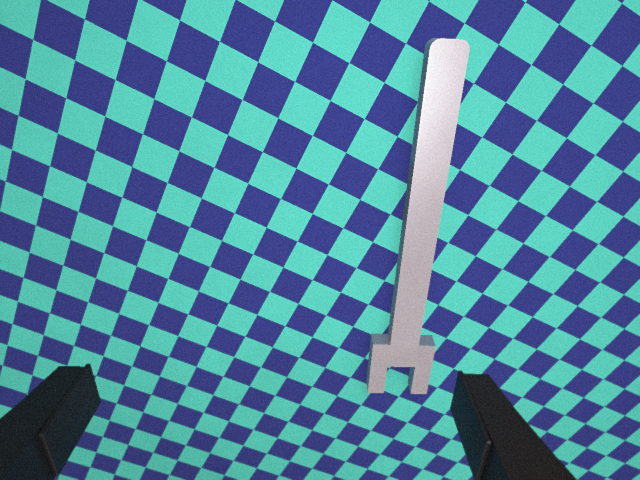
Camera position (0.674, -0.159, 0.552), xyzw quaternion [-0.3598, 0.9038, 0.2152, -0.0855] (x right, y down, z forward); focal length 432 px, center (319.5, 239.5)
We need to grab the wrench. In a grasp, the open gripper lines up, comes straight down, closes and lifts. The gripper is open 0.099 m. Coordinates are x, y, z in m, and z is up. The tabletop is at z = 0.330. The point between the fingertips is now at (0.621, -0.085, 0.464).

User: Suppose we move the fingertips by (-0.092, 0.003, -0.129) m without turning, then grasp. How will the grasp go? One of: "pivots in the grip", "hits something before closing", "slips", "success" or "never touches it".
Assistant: success

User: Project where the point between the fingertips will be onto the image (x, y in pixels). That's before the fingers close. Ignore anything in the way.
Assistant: (406, 306)

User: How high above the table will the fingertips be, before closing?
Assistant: 0.005 m

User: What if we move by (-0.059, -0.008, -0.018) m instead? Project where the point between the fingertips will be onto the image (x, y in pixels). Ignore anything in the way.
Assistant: (424, 421)

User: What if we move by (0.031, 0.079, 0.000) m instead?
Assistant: (37, 471)

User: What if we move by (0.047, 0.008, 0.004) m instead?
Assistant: (107, 315)
